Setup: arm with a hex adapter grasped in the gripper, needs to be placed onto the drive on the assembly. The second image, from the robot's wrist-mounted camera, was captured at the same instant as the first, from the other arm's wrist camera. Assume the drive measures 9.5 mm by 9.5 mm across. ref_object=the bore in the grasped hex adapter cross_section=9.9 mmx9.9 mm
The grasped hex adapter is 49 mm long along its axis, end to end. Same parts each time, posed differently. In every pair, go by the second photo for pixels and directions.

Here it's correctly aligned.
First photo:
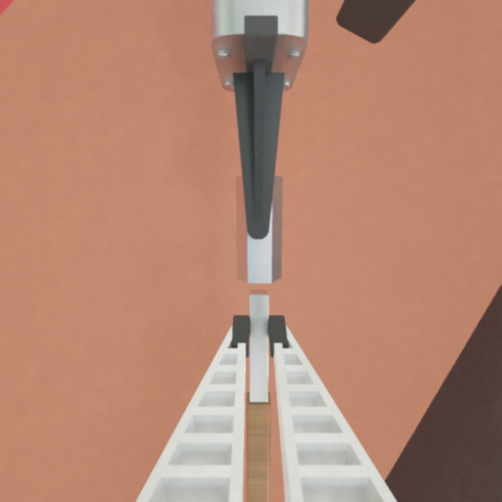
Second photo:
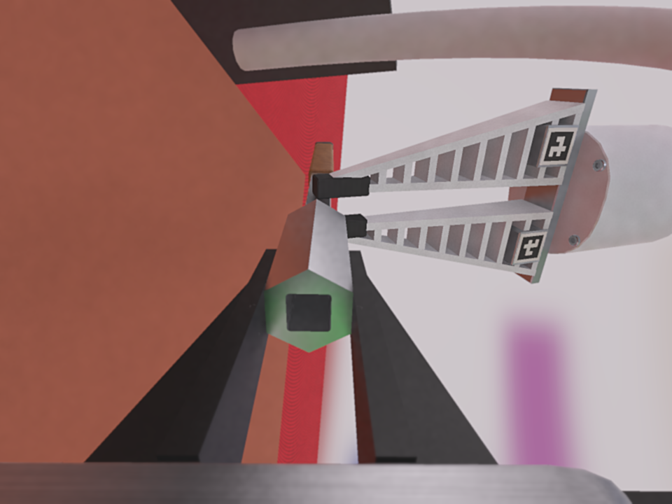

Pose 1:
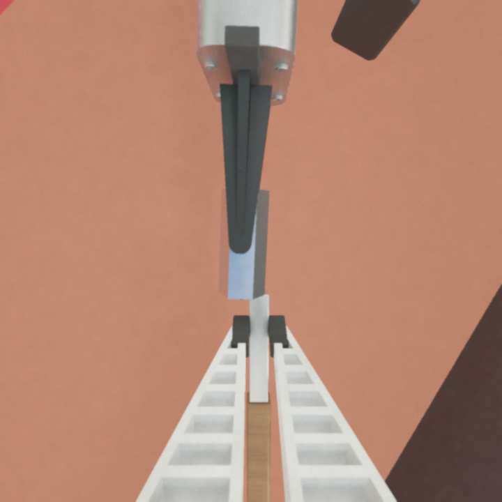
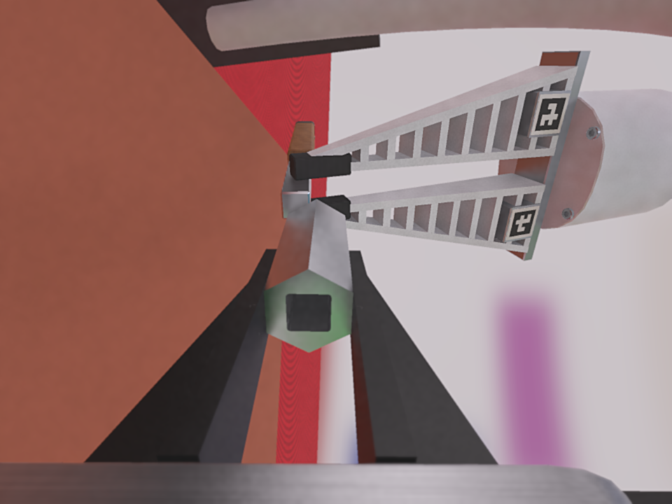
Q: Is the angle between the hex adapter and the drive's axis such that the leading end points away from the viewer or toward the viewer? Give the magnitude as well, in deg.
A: 2° away

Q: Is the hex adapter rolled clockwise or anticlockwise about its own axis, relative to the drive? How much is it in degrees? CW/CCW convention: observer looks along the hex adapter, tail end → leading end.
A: 2° clockwise

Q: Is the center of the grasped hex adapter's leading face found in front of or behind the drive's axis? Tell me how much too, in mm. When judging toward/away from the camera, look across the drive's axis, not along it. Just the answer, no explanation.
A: 7.9 mm behind

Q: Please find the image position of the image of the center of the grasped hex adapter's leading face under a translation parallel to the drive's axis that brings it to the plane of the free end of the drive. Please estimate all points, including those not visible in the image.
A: x=316, y=229

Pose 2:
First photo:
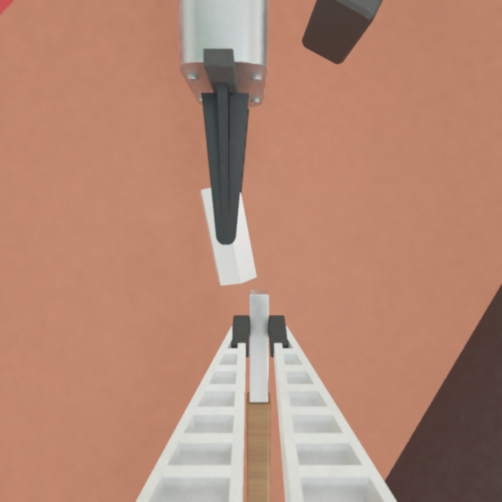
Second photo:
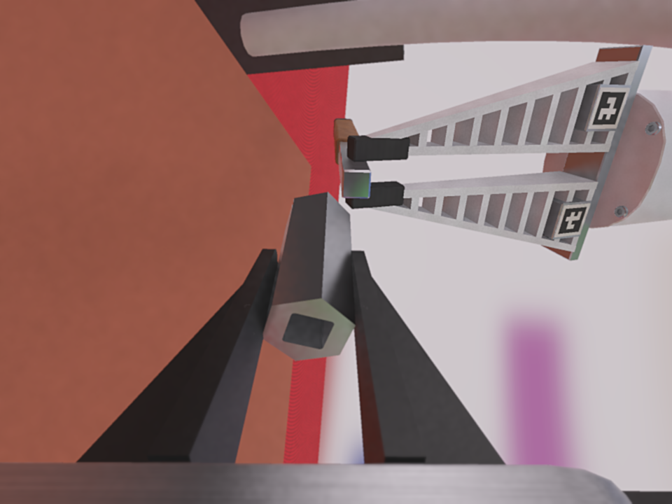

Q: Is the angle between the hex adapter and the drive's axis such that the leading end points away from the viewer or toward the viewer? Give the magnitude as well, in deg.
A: 11° toward

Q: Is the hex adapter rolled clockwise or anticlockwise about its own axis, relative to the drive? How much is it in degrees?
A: 17° clockwise

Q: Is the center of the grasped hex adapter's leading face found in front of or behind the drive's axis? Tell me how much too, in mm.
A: 10.3 mm behind

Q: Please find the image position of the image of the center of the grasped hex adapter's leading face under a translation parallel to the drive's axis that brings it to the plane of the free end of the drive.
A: x=318, y=216

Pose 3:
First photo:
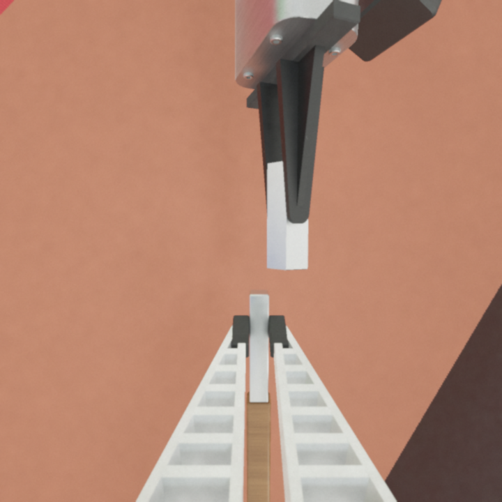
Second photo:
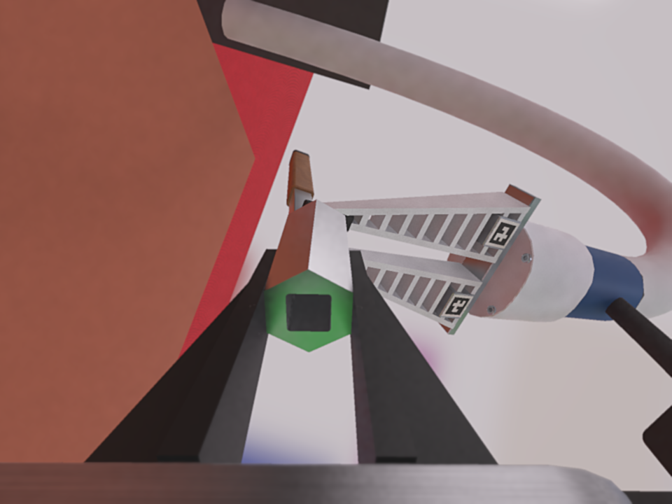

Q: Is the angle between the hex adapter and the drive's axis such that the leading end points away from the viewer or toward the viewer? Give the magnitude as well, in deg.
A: 2° away

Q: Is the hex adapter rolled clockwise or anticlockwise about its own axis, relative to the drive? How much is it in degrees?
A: 19° anticlockwise

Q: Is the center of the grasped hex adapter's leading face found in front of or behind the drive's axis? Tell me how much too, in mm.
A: 12.6 mm in front

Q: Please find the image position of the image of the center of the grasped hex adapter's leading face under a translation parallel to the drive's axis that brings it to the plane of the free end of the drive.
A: x=314, y=216

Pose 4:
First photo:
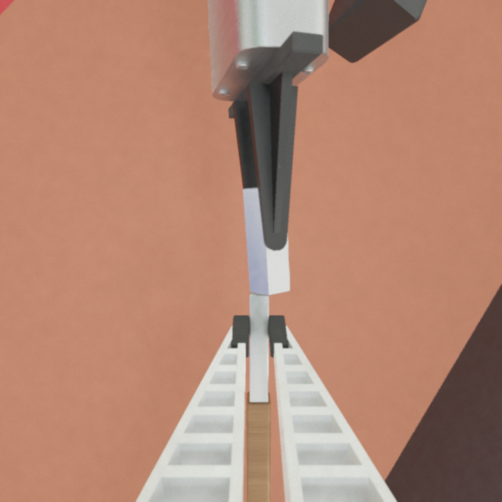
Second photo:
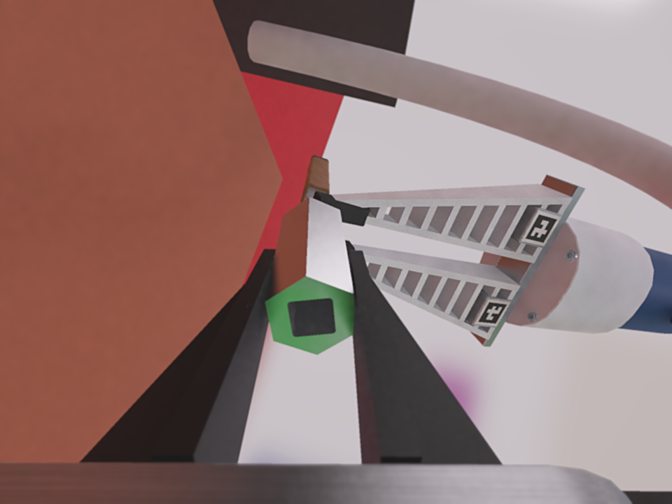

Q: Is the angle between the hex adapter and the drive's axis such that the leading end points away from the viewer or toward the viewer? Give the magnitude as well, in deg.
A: 4° toward

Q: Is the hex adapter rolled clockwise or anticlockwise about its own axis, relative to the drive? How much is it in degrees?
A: 23° anticlockwise

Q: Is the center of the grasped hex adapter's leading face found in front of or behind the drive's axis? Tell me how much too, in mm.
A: 5.7 mm in front

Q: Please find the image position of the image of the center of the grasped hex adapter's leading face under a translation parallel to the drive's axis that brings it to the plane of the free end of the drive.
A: x=313, y=225
